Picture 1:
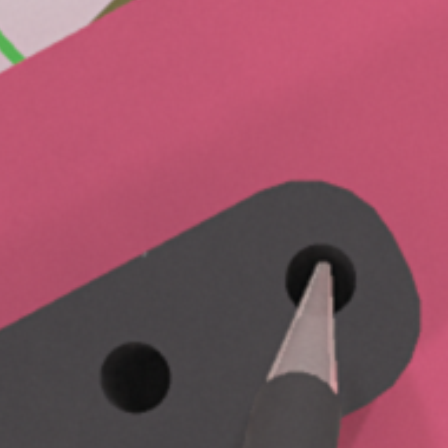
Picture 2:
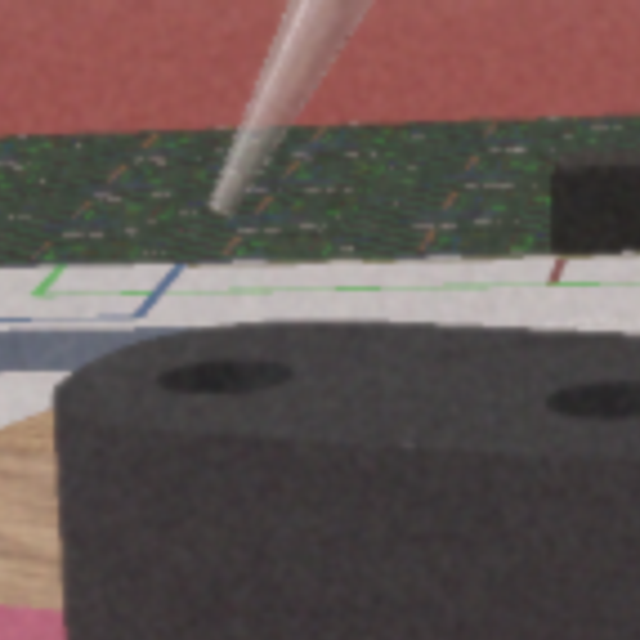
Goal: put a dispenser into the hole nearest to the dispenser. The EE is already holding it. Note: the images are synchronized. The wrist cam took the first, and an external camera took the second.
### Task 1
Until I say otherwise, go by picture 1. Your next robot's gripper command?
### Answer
Swing the dispenser's top 6° right and 33° up in the image, pivoting on its leading end. Then guide it straight in.
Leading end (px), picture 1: (323, 268)
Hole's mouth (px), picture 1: (320, 280)
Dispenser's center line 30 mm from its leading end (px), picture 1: (299, 401)
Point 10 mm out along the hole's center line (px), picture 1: (323, 269)
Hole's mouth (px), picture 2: (224, 377)
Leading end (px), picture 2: (219, 211)
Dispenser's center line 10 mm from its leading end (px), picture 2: (295, 66)
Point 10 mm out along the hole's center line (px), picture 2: (219, 221)
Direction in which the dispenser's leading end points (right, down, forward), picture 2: [-0.46, 0.87, 0.18]
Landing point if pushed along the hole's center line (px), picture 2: (224, 377)
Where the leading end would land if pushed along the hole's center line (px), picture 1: (320, 280)
